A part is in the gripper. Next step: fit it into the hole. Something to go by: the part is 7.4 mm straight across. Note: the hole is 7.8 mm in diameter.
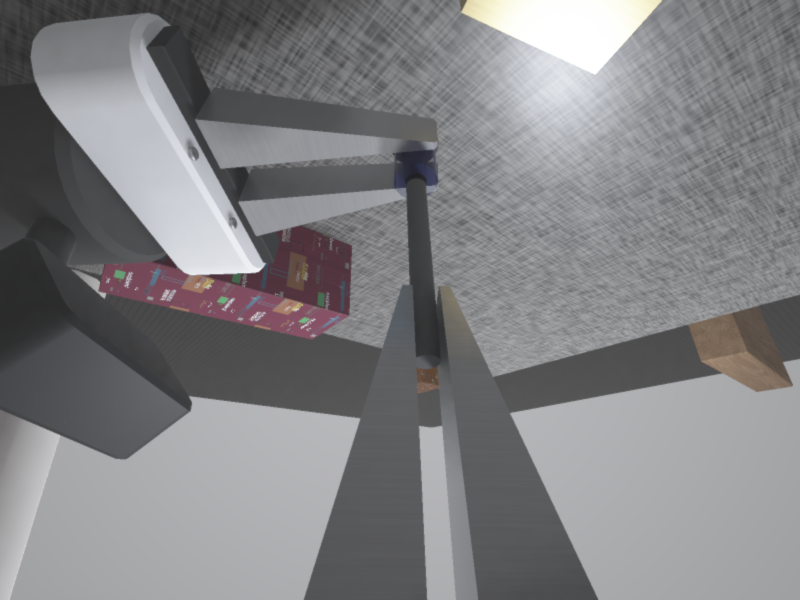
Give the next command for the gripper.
It's lined up and straight, so guide it straight in.
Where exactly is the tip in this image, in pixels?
(416, 186)
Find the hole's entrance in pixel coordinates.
(415, 182)
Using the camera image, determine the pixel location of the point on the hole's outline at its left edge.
(405, 182)
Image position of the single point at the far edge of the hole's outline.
(416, 190)
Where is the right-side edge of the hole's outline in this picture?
(426, 181)
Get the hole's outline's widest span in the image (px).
21
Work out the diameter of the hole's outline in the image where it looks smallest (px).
17
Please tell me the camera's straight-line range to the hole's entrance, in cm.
15.9 cm
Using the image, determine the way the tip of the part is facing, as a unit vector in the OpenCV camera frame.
[-0.01, -0.79, 0.61]
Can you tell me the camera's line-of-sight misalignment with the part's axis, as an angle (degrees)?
37.3
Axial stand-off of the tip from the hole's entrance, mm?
2.6 mm
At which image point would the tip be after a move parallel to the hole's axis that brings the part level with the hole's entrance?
(415, 182)
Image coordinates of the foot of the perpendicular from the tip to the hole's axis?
(415, 186)
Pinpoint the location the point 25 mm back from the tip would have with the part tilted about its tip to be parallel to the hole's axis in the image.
(417, 235)
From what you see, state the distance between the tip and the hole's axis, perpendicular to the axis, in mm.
0.0
